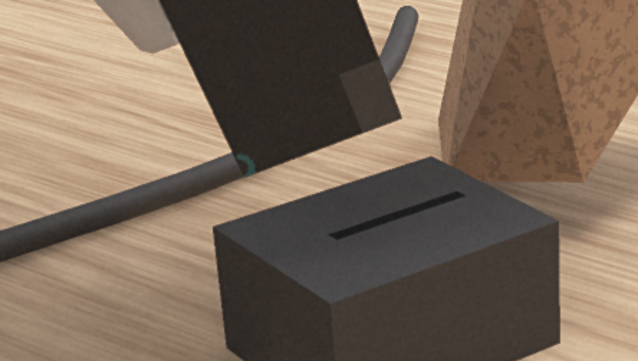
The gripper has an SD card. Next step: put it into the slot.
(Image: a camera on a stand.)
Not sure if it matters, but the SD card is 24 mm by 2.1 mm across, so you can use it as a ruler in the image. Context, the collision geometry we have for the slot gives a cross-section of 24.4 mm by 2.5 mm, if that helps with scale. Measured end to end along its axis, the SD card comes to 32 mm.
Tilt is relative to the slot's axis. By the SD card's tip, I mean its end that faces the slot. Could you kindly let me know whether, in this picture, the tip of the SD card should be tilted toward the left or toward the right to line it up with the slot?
The tip should be tilted toward the left.
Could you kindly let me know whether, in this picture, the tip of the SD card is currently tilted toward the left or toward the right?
The tip is tilted toward the right.
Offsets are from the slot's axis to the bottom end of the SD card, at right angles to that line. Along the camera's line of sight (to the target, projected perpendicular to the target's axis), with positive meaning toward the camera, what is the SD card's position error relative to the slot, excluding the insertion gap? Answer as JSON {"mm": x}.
{"mm": 14.2}
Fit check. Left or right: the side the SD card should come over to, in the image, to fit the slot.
Right
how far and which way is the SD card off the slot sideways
10.5 mm left
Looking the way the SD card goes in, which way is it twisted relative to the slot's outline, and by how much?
Clockwise, 26°
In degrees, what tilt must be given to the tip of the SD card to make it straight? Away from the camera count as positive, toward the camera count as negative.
-16°
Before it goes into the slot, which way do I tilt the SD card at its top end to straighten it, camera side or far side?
Far side
